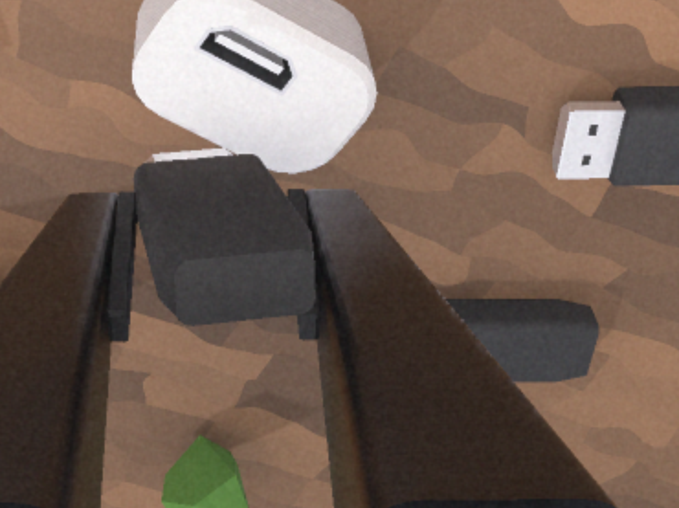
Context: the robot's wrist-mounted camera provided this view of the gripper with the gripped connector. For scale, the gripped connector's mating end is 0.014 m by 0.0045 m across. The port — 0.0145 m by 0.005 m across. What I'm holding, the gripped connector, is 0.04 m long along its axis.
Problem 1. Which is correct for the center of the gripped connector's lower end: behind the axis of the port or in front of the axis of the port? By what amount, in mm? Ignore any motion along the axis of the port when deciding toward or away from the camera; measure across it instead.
behind, 5.6 mm
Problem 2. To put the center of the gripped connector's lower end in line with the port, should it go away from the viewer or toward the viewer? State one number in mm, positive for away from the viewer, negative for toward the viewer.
-5.6
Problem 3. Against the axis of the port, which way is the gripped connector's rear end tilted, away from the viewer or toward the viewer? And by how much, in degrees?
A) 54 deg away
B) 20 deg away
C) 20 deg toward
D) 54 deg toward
C
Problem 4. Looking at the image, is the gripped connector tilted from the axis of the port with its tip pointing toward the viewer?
no
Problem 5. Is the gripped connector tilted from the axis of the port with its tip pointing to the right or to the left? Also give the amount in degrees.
left, 9 deg
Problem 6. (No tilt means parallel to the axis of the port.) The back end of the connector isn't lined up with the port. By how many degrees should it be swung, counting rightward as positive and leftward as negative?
-9°
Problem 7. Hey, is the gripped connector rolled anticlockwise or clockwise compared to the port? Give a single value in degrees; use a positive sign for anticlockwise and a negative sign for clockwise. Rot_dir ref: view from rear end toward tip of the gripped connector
33
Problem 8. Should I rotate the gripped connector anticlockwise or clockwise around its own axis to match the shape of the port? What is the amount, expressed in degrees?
clockwise, 33 deg
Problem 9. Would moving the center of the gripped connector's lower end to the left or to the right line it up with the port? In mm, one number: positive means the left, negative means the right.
-9.1
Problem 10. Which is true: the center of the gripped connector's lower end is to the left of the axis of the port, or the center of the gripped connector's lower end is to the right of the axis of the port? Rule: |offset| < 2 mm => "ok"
left
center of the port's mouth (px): (249, 57)
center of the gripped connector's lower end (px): (189, 166)
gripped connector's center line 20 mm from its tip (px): (213, 217)
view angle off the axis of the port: 32 deg
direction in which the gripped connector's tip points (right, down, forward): [-0.13, -0.23, 0.97]
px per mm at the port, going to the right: 6.8
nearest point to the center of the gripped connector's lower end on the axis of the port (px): (255, 130)
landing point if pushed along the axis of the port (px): (189, 91)
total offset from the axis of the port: 10.7 mm
